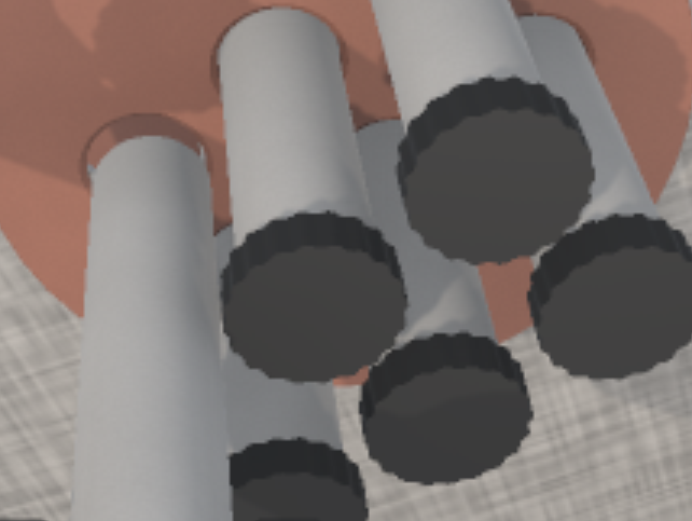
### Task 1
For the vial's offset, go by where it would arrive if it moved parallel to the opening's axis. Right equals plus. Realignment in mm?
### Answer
-0.9 mm
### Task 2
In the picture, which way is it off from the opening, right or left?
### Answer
right
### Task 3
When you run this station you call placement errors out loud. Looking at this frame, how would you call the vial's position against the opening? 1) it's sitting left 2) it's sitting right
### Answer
2
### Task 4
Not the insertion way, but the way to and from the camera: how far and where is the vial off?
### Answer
2.1 mm too close to the camera
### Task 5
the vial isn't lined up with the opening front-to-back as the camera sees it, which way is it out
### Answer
forward, toward the camera
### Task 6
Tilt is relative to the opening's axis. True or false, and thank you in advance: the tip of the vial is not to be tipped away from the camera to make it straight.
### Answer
True
